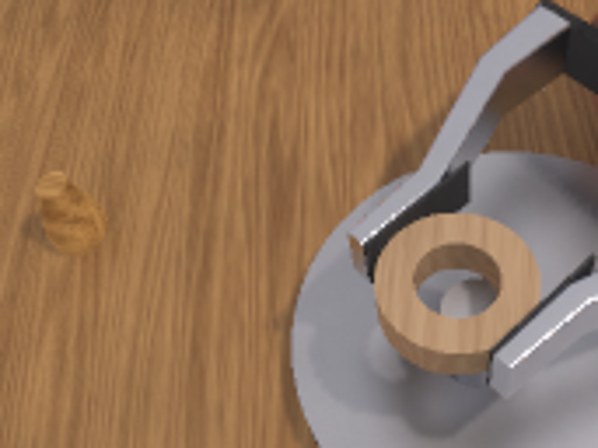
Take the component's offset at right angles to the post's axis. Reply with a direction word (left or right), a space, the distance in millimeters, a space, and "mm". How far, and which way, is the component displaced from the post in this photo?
left 6.5 mm
